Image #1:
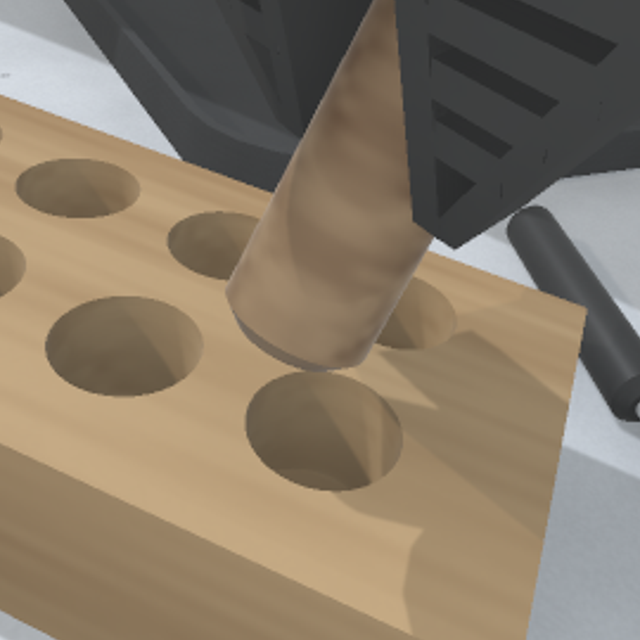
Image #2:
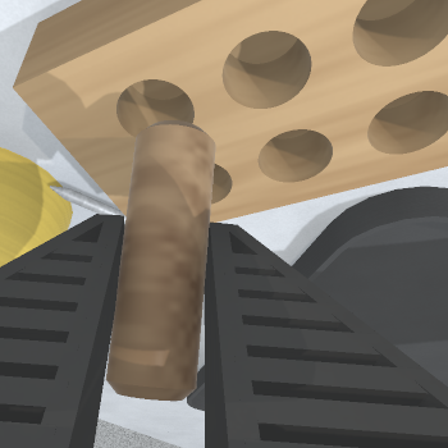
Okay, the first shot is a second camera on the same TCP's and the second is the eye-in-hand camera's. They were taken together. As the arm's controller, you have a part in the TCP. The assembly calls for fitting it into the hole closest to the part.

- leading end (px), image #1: (288, 336)
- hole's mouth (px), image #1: (325, 426)
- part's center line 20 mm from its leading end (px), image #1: (385, 156)
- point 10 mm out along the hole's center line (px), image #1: (343, 349)
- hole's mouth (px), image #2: (155, 113)
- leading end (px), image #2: (176, 135)
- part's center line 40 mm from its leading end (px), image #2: (154, 351)
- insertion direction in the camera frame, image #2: [0.06, -0.84, 0.55]
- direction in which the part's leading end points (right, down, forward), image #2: [0.10, -0.97, 0.22]
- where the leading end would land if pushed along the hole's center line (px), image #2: (178, 103)
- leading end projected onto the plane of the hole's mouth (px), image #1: (273, 407)
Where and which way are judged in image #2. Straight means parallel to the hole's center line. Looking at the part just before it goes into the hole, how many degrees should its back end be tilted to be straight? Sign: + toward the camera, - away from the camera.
+21°
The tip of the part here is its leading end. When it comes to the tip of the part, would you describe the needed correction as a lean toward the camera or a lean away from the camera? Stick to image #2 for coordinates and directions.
Away
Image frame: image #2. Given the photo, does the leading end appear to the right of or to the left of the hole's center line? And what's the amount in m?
right, 0.0045 m
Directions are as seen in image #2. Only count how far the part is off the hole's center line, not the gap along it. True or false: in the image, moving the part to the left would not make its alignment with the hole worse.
True
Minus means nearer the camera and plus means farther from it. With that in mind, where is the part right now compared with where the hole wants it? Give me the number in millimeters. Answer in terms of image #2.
-3.2 mm
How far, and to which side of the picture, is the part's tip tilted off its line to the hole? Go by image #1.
15° to the left
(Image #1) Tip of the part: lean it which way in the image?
Right
